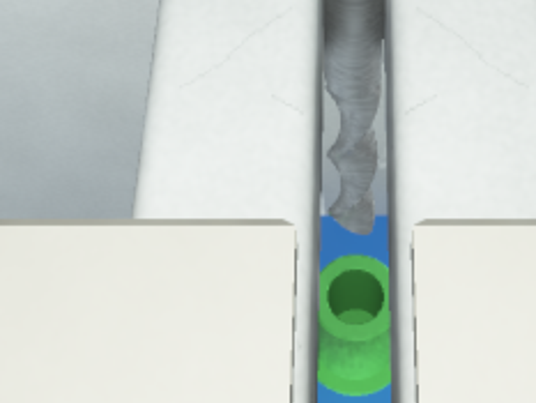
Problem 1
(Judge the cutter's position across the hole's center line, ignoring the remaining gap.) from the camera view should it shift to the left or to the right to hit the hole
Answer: to the right

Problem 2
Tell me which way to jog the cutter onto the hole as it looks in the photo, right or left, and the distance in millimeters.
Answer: Right, 1 millimeter

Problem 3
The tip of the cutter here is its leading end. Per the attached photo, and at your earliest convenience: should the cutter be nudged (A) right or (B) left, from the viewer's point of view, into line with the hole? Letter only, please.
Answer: A
